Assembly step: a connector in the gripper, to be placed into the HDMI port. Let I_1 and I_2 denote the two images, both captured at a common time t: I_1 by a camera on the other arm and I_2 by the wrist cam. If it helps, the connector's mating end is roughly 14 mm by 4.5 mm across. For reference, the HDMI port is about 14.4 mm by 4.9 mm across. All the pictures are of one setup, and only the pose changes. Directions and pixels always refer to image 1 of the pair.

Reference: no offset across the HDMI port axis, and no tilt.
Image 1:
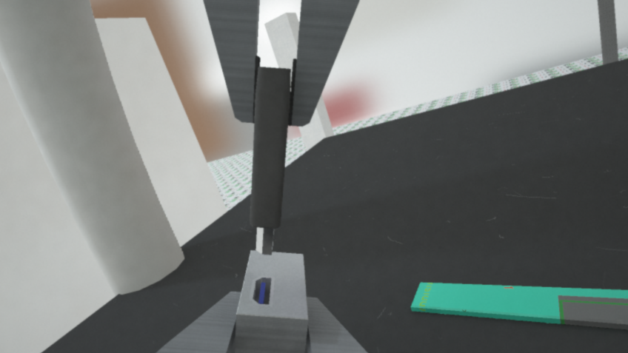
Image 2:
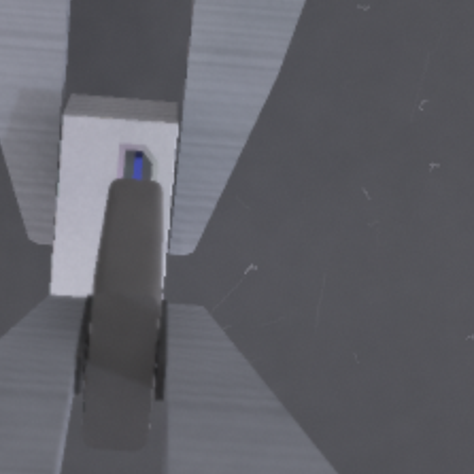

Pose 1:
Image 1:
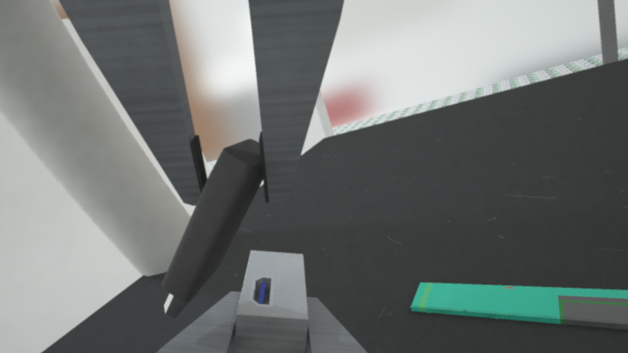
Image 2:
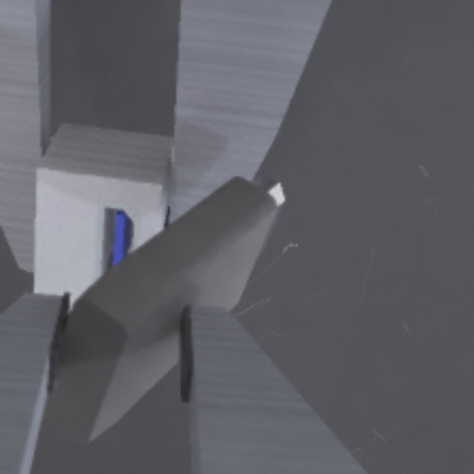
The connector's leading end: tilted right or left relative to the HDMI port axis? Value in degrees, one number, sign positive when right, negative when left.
-21
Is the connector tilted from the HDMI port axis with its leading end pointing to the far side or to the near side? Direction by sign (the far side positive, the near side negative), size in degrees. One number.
9
